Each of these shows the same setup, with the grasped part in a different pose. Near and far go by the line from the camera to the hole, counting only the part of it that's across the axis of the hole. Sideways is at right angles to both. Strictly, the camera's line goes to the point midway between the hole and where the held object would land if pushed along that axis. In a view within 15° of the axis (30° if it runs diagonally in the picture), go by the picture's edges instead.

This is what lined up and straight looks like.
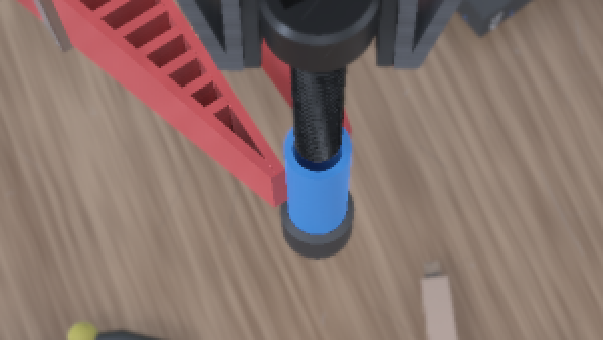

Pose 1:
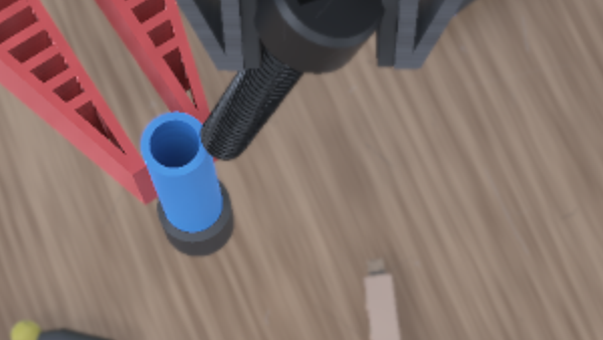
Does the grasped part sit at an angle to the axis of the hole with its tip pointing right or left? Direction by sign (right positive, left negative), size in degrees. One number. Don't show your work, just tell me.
-21
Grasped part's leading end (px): [222, 138]
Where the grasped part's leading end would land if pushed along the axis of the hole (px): [223, 142]
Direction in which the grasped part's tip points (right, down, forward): [-0.30, 0.19, 0.93]

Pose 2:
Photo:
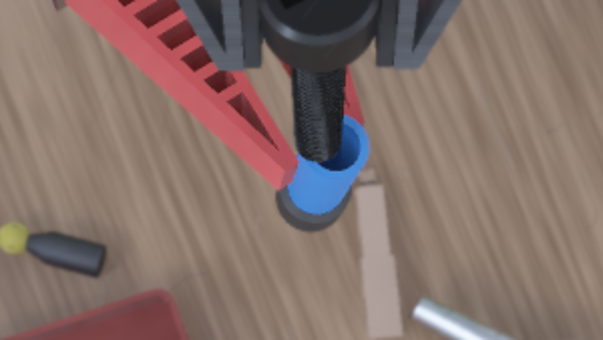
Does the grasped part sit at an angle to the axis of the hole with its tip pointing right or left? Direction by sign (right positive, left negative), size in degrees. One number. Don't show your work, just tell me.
+9
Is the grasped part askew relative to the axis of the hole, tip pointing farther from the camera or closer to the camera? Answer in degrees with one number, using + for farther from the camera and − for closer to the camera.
-5
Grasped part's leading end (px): [317, 140]
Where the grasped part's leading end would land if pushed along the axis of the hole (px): [315, 146]
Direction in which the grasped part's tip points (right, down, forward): [0.06, 0.19, 0.98]

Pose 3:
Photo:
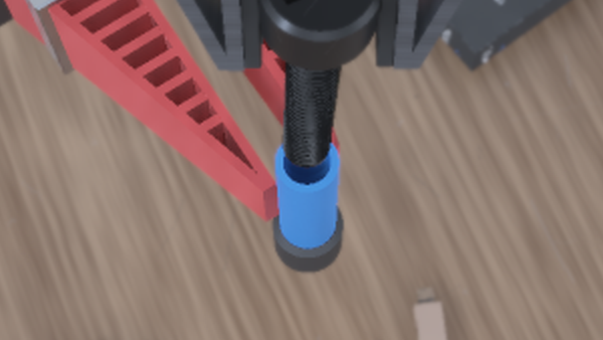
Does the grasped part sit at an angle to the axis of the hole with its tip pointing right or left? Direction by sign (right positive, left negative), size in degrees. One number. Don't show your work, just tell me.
-3
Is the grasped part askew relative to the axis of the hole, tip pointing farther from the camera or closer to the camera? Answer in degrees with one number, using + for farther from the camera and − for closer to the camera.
0
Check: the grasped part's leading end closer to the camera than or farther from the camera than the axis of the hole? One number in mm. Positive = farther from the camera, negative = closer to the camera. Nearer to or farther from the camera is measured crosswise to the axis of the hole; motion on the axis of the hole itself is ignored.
-2
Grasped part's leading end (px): [306, 146]
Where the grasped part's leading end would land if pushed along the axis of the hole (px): [306, 174]
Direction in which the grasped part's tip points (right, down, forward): [0.02, 0.22, 0.98]

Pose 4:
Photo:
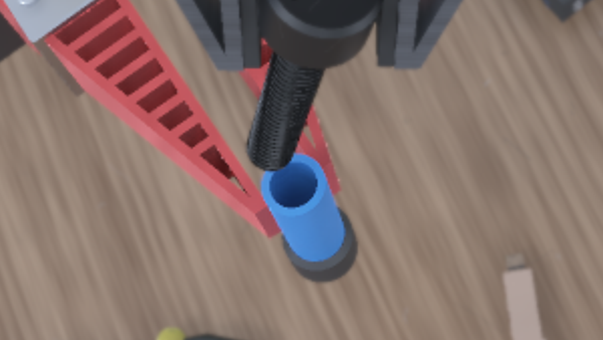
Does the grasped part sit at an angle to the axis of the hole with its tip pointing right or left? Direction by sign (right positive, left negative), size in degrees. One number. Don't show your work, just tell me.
-19
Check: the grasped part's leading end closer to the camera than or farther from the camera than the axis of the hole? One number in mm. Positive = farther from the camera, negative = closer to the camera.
+3
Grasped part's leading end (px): [269, 150]
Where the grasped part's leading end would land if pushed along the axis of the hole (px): [280, 173]
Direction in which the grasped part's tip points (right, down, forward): [-0.12, 0.24, 0.96]

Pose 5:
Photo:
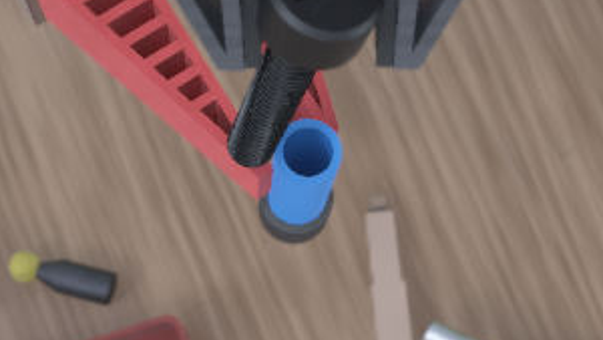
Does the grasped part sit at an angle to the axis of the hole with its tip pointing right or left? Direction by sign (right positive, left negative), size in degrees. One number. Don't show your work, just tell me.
-9
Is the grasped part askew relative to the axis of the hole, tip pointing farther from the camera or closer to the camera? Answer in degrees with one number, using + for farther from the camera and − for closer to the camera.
-10
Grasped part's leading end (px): [249, 146]
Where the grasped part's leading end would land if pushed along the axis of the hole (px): [249, 151]
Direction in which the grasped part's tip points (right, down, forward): [-0.20, 0.22, 0.95]
